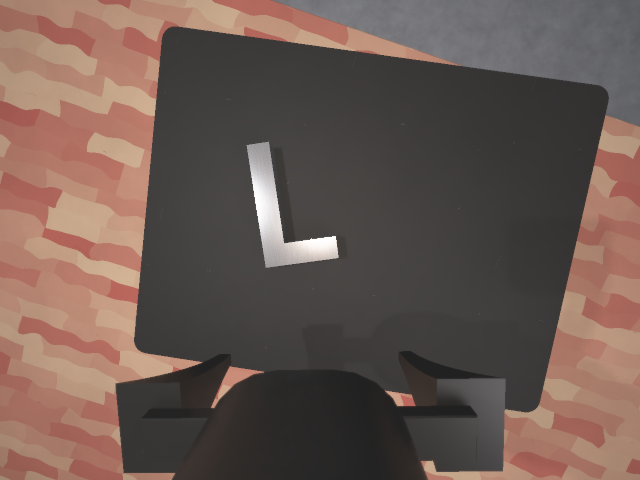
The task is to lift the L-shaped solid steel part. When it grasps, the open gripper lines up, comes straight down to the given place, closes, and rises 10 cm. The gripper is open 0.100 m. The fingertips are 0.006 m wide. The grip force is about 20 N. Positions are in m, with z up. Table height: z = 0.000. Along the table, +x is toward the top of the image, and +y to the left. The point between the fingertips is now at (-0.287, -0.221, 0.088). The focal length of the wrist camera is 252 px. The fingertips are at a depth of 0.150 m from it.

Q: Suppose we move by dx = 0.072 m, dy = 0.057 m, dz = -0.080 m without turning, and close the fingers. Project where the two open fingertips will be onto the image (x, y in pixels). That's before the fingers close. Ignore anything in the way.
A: (199, 232) and (310, 229)

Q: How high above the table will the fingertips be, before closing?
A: 0.008 m

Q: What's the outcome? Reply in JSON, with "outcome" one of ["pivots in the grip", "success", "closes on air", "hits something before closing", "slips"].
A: {"outcome": "success"}

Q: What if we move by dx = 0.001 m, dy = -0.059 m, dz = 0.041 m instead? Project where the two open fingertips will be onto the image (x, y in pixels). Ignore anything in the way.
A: (330, 411) and (567, 408)

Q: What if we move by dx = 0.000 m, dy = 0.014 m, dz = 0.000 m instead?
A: (207, 358) and (374, 355)

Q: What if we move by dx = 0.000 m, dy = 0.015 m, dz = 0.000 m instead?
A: (205, 358) and (372, 355)

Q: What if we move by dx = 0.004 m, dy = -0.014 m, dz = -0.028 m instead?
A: (265, 331) and (407, 329)
